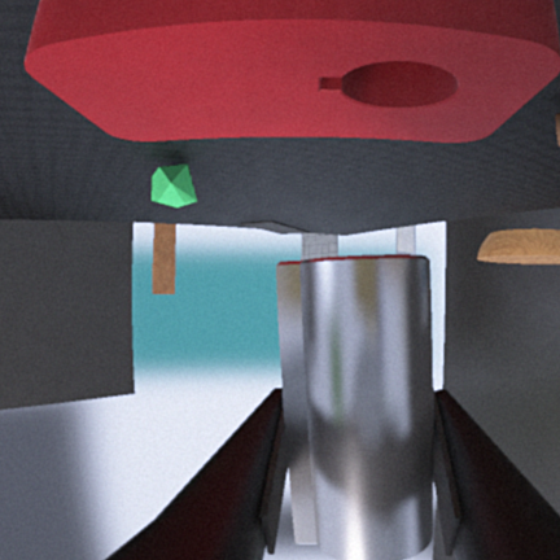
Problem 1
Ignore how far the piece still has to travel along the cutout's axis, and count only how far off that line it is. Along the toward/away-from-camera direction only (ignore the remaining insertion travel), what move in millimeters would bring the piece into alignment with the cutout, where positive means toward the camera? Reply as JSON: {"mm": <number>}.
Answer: {"mm": -6.4}
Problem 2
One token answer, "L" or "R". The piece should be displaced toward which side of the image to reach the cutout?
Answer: R
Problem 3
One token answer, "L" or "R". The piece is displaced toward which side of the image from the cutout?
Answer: L
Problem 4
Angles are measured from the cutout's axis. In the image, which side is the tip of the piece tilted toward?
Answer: Left
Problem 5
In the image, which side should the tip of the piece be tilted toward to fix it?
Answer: Right
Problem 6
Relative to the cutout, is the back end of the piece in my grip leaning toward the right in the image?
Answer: Yes
